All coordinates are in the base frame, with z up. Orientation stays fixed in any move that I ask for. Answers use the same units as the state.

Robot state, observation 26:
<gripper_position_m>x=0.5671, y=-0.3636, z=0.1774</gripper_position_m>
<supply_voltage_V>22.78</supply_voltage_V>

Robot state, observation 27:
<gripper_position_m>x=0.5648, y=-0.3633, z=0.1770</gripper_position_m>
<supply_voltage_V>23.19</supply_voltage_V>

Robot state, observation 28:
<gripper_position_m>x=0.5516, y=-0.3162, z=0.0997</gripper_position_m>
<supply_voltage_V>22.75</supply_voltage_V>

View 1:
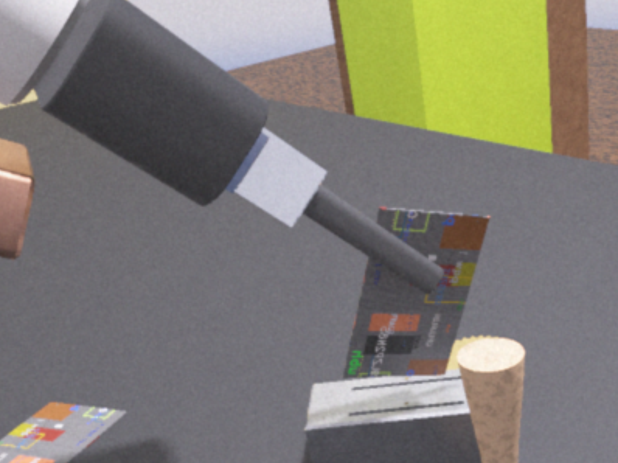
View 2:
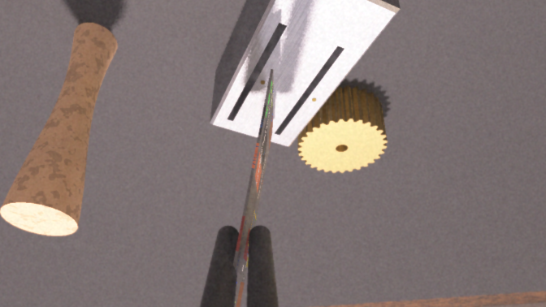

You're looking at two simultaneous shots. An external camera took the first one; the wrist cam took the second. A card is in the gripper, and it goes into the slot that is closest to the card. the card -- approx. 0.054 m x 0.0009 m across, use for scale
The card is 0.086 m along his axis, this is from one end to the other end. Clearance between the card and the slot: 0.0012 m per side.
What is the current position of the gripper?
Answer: x=0.5516, y=-0.3162, z=0.0997
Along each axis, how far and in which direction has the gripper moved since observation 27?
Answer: x=-0.0132, y=0.0471, z=-0.0773
